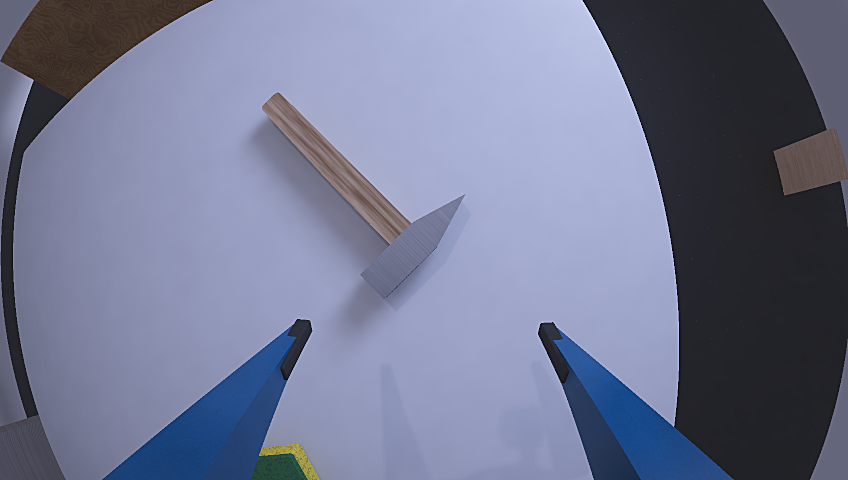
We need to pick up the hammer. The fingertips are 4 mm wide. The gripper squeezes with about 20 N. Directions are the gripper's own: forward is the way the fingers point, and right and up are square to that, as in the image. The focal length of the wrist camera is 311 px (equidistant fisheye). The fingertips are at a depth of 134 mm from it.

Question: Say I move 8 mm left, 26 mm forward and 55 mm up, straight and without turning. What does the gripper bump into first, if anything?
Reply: Nothing

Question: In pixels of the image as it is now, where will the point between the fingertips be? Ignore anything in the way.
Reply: (409, 194)

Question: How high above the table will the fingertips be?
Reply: 95 mm

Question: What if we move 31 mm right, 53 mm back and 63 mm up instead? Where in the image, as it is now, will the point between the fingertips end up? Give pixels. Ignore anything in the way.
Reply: (570, 238)

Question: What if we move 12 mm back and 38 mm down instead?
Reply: (424, 405)
